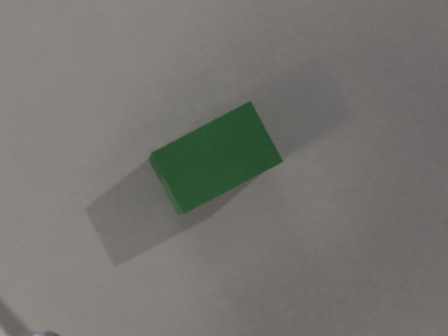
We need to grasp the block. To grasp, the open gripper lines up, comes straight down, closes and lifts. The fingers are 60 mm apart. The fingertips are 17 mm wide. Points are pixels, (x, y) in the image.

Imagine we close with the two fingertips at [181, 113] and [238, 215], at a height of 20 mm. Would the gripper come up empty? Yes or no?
No
